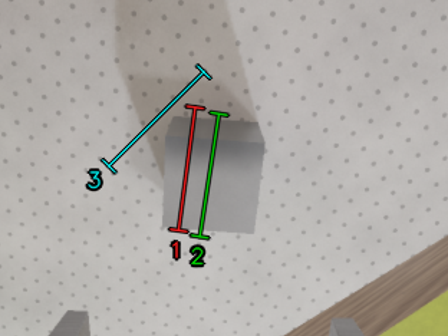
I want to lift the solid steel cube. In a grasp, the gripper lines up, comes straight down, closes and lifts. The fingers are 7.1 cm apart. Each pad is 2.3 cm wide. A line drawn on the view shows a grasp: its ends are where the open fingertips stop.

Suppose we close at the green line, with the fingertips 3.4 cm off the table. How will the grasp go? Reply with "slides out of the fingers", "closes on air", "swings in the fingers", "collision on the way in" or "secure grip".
secure grip
